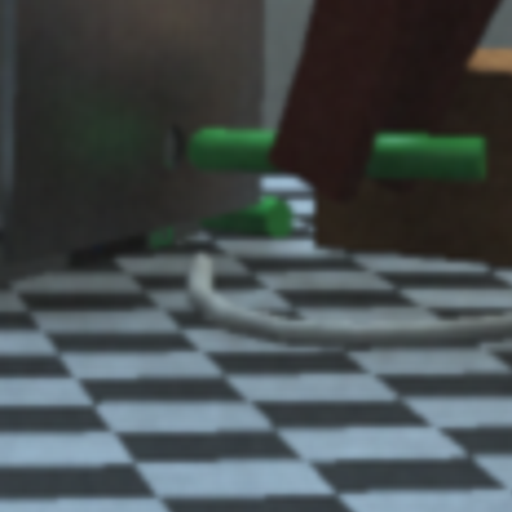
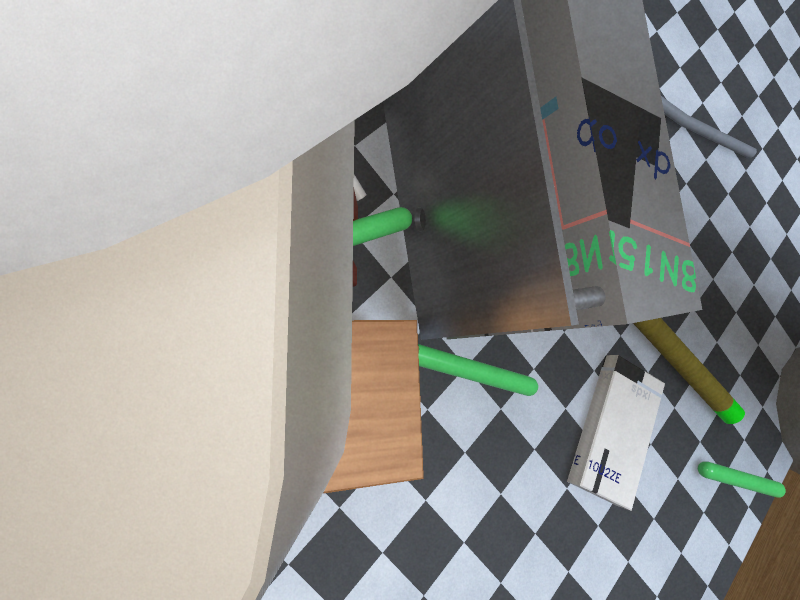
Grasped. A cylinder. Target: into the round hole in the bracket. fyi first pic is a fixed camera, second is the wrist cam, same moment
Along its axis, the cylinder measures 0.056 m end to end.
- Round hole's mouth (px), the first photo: (174, 148)
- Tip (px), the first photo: (188, 149)
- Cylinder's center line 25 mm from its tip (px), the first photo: (318, 154)
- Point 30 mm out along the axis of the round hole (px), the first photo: (320, 157)
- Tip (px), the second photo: (410, 215)
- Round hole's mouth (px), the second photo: (420, 219)
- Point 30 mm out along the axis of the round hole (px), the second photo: (336, 224)
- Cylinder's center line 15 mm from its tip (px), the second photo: (371, 227)
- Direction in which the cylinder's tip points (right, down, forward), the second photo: [0.85, -0.33, 0.40]
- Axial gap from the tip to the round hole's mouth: 0.003 m
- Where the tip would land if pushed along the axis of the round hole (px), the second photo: (419, 215)
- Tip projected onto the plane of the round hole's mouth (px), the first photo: (171, 148)
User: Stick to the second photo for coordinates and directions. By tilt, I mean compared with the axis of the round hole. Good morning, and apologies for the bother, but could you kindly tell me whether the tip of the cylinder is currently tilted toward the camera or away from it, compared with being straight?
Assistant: Away
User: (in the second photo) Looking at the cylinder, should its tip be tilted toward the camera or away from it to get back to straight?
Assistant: toward
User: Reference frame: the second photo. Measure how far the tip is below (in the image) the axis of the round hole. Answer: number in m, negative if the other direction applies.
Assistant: -0.001
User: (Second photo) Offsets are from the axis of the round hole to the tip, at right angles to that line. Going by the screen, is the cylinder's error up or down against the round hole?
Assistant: The error is up on the screen.
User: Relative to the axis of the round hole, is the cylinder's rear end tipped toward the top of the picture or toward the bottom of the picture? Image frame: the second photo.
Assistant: Down
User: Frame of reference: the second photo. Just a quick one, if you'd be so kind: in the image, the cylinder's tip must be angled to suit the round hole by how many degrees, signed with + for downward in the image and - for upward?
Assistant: +12°
